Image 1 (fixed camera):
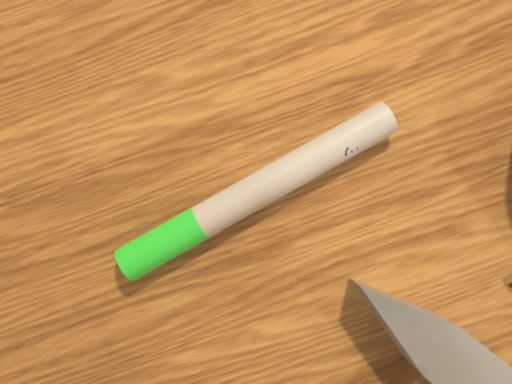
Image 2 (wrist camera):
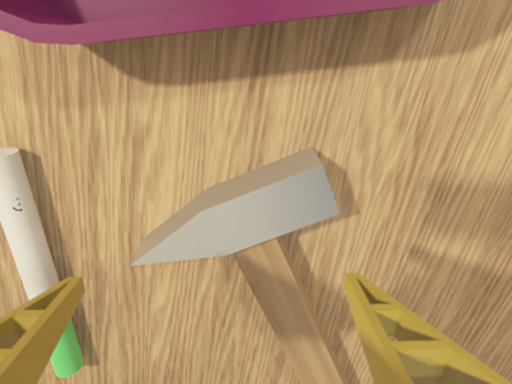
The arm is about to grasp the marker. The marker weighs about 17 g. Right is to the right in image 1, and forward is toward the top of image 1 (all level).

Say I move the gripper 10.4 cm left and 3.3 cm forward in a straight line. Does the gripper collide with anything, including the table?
No.
